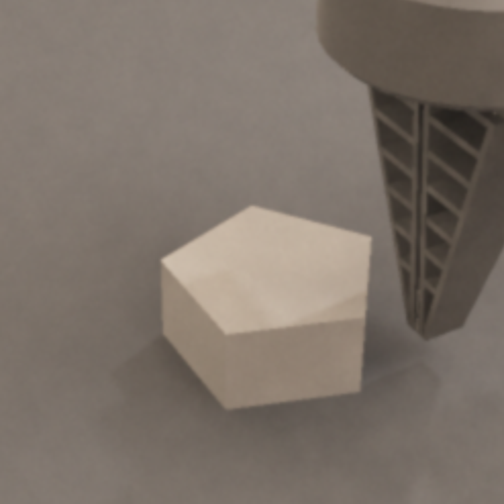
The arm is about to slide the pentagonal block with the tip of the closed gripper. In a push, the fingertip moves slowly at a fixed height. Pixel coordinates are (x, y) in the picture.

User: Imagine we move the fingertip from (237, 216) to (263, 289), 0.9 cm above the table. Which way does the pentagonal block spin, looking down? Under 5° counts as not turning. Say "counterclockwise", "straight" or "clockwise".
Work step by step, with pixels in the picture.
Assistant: In the picture, it goes mostly down.
The center of mass is at (274, 305). Projected to the push's height, it's at (273, 319).
The push's line passes through the center of mass.
Pushing down, through the center of mass, slides it with almost no turn.
Answer: straight
